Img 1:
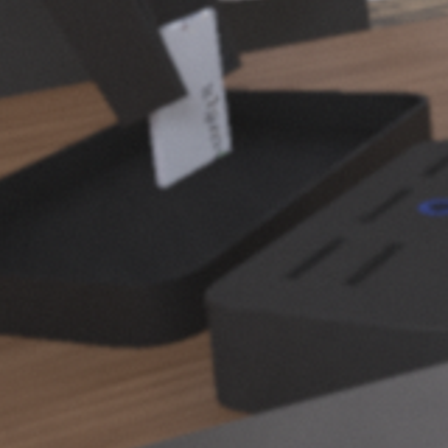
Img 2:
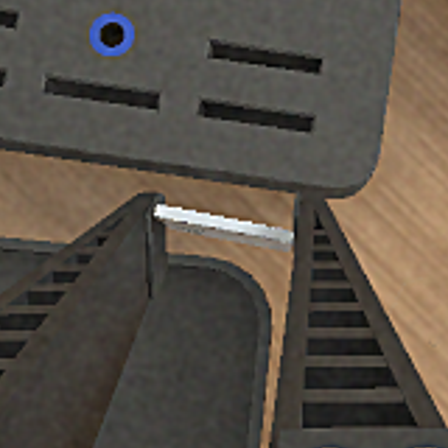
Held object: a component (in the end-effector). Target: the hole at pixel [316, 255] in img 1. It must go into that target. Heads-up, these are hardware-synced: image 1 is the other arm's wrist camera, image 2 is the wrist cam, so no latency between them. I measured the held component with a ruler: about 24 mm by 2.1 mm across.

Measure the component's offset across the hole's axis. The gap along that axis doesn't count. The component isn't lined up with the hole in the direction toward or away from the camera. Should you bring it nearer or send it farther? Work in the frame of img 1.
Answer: Nearer

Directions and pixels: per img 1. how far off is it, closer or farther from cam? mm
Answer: farther, 14 mm

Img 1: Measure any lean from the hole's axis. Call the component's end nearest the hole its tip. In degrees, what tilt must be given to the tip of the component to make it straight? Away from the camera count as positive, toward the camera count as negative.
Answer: -2.1°

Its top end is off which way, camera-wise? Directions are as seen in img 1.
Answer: Toward the camera.
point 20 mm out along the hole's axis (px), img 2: (250, 98)
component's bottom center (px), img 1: (195, 167)

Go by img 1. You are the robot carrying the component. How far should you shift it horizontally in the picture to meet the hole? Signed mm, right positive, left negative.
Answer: +24 mm

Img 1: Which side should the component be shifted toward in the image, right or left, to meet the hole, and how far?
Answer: Right, 24 mm
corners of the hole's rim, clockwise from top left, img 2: (199, 99), (313, 117), (310, 132), (196, 115)
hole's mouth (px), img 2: (255, 116)
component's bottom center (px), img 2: (231, 235)
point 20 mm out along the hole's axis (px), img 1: (307, 161)
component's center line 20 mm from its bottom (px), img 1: (184, 77)
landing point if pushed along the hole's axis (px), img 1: (203, 245)

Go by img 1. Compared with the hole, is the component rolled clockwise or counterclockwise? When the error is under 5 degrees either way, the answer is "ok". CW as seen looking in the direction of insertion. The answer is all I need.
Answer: ok

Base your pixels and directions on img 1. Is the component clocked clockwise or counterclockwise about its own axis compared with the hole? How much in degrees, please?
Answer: clockwise, 2.5 degrees
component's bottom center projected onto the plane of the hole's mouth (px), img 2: (236, 241)
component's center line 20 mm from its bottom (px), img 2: (227, 228)
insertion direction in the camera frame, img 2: [-0.03, 0.16, 0.99]

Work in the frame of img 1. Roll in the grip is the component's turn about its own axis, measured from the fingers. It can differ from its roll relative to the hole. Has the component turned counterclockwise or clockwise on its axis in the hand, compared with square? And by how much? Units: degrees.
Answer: clockwise, 11.4 degrees

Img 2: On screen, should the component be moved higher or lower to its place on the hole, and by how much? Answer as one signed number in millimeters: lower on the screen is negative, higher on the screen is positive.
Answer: +28 mm

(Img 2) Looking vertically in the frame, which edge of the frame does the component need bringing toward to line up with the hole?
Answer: The top edge

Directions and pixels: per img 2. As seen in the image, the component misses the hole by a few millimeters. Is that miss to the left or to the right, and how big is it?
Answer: To the left, 4 mm

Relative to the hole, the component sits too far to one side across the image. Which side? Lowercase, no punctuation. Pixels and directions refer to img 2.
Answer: left
